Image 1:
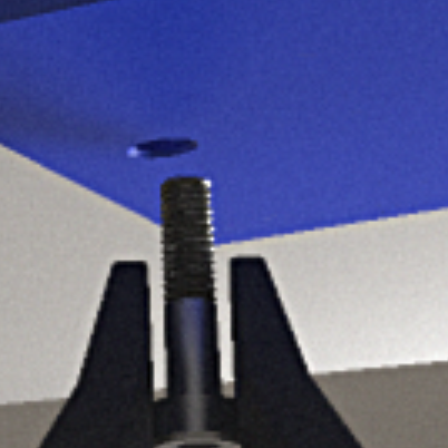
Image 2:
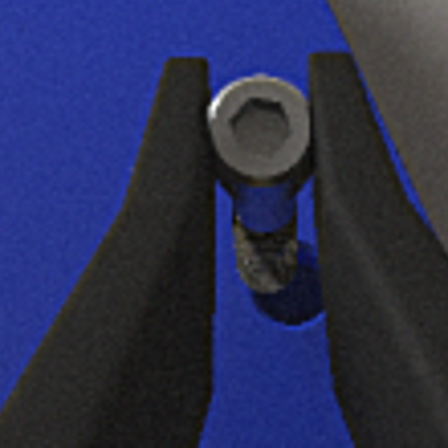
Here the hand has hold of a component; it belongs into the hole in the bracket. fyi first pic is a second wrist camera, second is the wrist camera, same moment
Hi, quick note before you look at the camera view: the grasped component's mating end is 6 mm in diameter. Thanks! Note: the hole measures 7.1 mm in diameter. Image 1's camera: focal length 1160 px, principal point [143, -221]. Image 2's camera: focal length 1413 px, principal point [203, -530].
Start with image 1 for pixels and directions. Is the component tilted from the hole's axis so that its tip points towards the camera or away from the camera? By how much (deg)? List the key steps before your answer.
If it were straight, the component would be seen about 78° from end-on
It's seen about 70° from end-on
Its tail end leans 78 - 70 = 8° towards the camera, so its tip points away from the camera
Answer: 8° away

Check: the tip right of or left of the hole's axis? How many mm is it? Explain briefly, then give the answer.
Tip at [184, 183], hole at [162, 148]
Gap along the axis ≈ 4.2 mm
Pushed straight in, it lands at [180, 146]
Its miss has a component of 18.0 px right
Scale that way ≈ 8.55 px/mm
Offset = 18.0 / 8.55 = 2.1 mm
Answer: 2.1 mm right

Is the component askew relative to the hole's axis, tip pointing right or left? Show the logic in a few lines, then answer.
Tip at [184, 183]
20 mm back along its center line: [193, 374]
If it were straight, that would be at [205, 378]
The difference has a component of 12.0 px left
At about 9.52 px/mm, that's 12.0 / 9.52 = 1.3 mm
Its tail end leans asin(1.3 / 20) = 4° that way, so its tip points right
Answer: Right
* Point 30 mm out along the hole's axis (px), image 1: [192, 442]
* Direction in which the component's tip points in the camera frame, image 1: [-0.02, -0.77, 0.63]
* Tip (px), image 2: [266, 260]
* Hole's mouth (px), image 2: [292, 283]
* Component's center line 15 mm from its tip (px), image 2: [263, 189]
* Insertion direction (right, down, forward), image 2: [0.11, 0.84, 0.53]
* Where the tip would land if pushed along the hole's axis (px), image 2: [270, 284]

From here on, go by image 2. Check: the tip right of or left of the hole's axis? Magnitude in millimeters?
2.1 mm left

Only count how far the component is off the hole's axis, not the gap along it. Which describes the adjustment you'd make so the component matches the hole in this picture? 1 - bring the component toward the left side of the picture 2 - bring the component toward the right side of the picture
2

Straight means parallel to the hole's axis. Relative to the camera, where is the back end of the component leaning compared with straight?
Toward the camera

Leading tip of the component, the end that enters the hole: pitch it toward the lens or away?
Toward the lens
